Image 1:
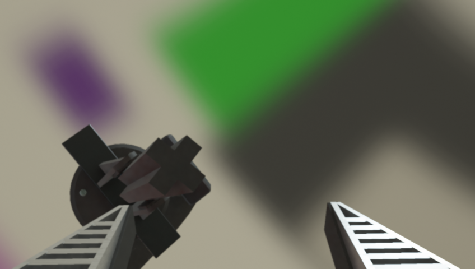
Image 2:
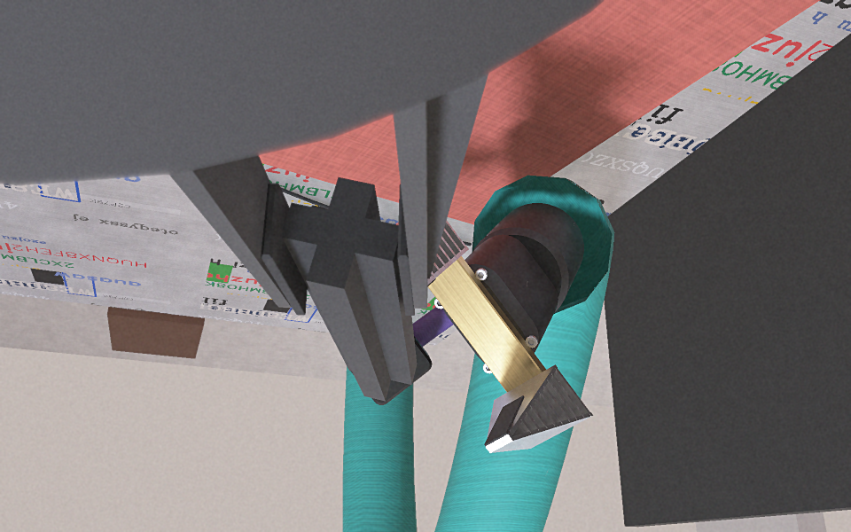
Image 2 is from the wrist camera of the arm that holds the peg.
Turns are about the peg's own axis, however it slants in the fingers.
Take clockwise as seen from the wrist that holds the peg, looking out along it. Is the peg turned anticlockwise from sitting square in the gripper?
No
